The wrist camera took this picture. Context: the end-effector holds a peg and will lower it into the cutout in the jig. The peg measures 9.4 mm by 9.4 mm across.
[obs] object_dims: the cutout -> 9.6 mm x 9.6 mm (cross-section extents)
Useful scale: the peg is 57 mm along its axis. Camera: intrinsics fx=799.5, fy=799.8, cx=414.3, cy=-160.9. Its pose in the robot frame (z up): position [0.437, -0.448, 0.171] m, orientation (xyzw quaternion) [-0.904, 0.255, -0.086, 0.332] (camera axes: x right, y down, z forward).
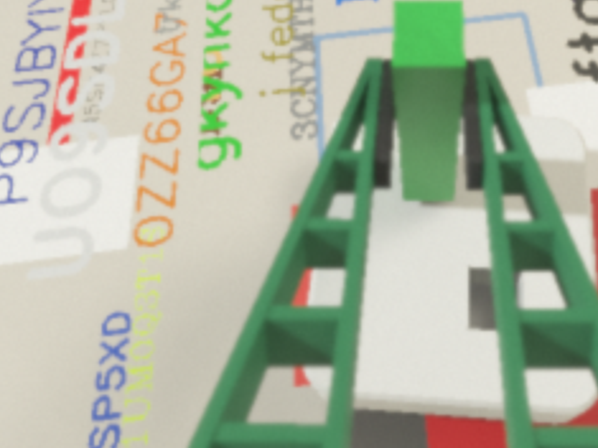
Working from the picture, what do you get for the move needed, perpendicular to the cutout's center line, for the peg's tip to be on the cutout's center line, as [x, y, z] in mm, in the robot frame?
[-0.6, -22.9, 0.0]
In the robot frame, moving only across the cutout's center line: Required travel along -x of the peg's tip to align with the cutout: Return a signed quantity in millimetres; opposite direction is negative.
1
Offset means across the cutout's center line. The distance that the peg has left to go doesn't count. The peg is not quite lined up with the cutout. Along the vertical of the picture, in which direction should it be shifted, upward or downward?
Downward
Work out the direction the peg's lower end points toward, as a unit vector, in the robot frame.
[0.00, 0.00, -1.00]
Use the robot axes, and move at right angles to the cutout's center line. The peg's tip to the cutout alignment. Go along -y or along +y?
-y
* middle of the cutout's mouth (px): (496, 299)
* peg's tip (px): (428, 174)
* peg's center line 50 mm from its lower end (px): (428, 56)
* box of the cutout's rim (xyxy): [467, 266, 524, 333]
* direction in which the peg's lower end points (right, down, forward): [0.01, 0.64, 0.76]
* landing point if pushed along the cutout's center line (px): (428, 178)
